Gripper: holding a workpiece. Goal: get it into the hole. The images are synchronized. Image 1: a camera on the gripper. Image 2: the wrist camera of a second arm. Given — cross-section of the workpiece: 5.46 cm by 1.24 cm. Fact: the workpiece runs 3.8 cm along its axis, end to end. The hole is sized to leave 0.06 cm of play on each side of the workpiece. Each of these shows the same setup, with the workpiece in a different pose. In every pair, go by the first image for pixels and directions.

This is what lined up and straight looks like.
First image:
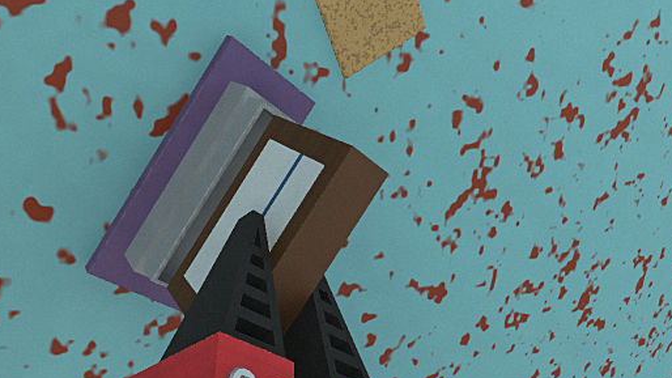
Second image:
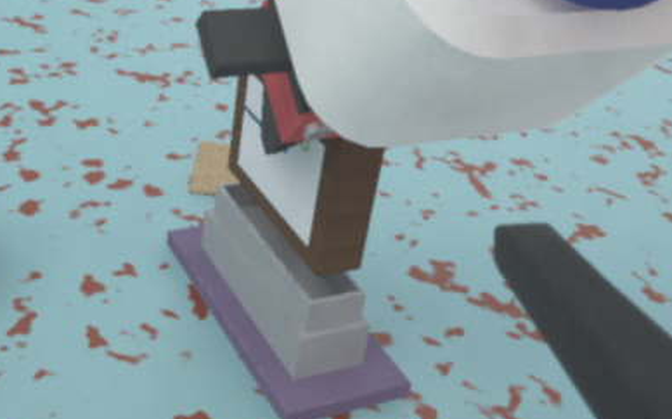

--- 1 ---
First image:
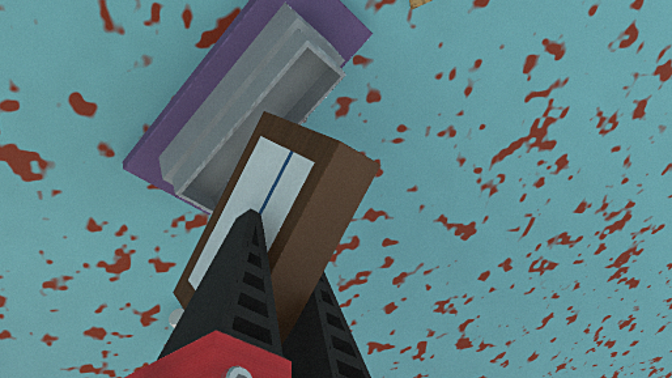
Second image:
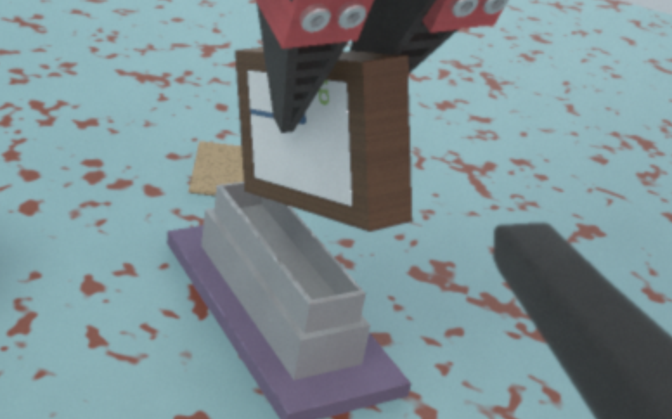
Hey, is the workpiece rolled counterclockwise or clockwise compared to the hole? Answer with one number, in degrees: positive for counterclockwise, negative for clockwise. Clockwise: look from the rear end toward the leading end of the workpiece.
6
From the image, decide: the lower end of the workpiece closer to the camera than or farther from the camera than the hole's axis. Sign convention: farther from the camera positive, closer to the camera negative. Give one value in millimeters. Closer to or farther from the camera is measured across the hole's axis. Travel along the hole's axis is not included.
7.7

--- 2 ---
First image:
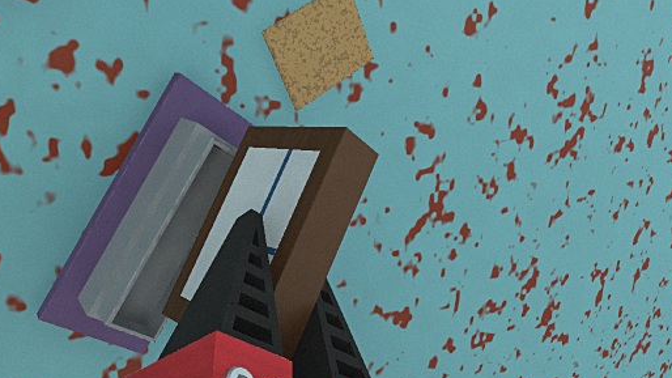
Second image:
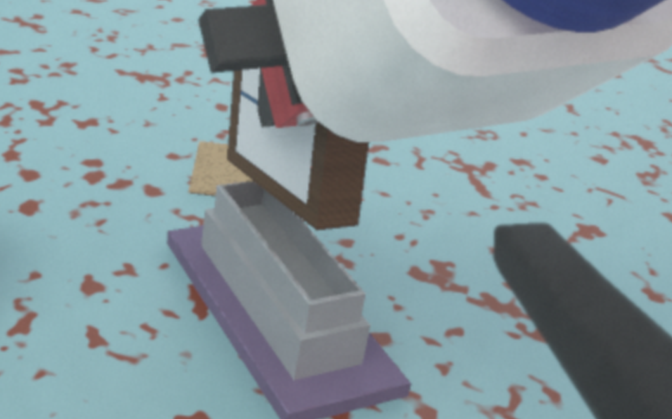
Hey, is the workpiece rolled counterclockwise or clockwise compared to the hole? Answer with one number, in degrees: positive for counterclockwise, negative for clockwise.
0
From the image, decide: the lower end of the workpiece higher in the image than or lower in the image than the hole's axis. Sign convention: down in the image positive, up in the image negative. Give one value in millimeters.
-5.5

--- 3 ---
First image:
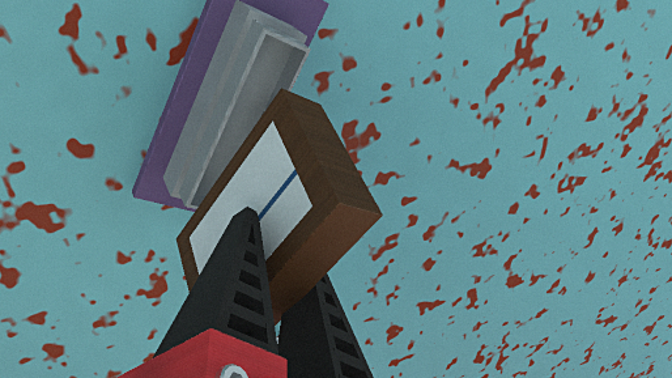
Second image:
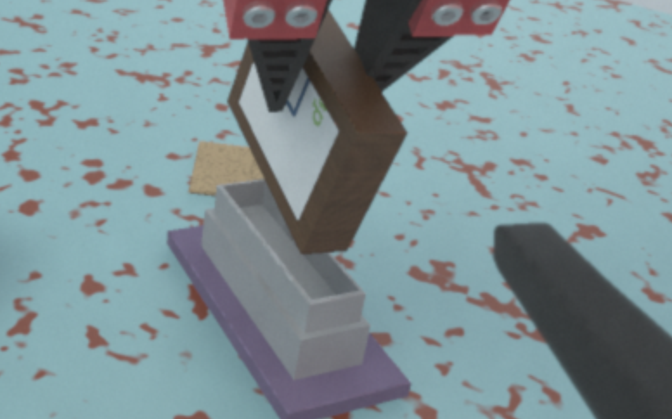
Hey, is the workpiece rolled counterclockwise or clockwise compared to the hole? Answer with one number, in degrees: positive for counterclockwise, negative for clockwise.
-2
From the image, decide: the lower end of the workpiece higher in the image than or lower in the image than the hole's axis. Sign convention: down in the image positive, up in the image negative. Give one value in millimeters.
1.3
